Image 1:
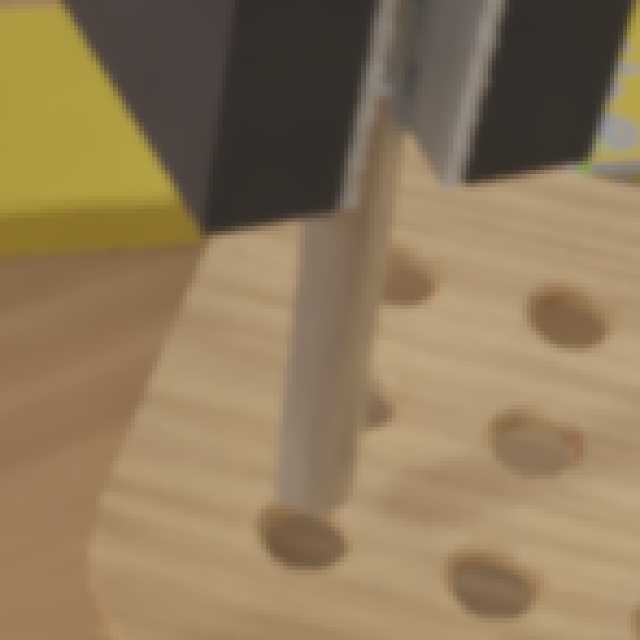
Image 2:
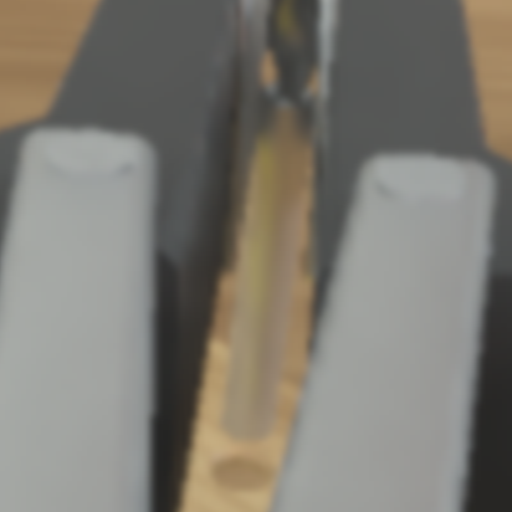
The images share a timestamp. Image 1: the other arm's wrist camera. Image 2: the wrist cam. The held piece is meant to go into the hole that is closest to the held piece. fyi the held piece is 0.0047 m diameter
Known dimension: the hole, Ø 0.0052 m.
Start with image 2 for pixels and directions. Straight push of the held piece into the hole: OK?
Yes. It's lined up and straight, so guide it straight in.
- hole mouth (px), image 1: (307, 531)
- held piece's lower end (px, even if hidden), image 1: (312, 489)
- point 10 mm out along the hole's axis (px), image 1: (322, 418)
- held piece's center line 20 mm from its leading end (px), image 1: (345, 240)
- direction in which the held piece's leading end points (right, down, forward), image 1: [-0.06, 0.63, 0.77]
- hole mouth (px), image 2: (240, 470)
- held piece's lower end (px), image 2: (246, 429)
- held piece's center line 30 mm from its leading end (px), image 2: (285, 117)
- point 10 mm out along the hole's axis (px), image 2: (252, 372)
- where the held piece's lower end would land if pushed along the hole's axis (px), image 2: (242, 468)
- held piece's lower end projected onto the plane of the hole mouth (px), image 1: (306, 534)
